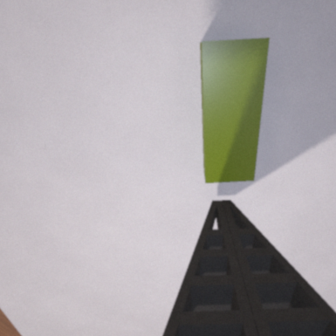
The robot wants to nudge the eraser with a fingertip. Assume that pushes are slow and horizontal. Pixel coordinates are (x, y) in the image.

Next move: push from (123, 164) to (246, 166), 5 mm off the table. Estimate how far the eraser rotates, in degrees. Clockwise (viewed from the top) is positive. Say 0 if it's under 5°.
-40
